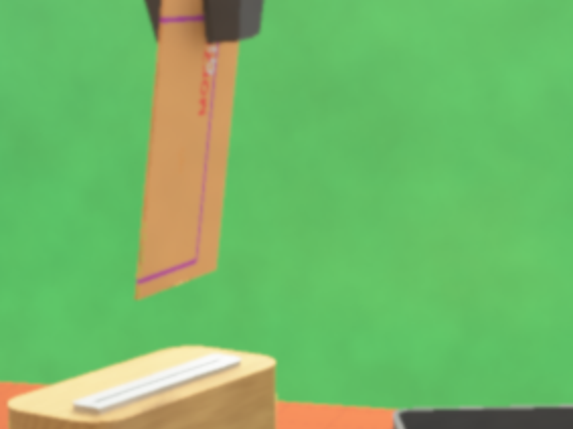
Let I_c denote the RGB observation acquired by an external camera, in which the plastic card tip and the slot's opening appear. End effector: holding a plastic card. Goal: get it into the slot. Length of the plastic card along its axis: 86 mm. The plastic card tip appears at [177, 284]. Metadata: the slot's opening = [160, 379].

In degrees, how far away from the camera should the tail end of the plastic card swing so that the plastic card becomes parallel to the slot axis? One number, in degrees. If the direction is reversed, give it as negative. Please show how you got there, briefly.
If it were straight, the plastic card would be seen about 79° from end-on
It's seen about 79° from end-on
Its tail end leans 79 - 79 = 0°
=> 0

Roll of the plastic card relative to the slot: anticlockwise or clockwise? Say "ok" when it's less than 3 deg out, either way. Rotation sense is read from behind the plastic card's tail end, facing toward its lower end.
Anticlockwise

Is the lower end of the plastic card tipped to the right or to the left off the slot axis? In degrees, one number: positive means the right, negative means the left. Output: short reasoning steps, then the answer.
Lower end at [177, 284]
50 mm back along its center line: [195, 96]
If it were straight, that would be at [173, 95]
The difference has a component of 22.1 px to the right
At about 3.84 px/mm, that's 22.1 / 3.84 = 5.8 mm
Its tail end leans asin(5.8 / 50) = 7° that way, so its lower end points to the left
=> -7
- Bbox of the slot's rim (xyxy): [93, 359, 222, 402]
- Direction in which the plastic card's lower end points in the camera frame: [-0.10, 0.97, 0.21]
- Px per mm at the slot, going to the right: 3.8
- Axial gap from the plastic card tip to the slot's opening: 24.8 mm
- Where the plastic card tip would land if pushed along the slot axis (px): [179, 374]
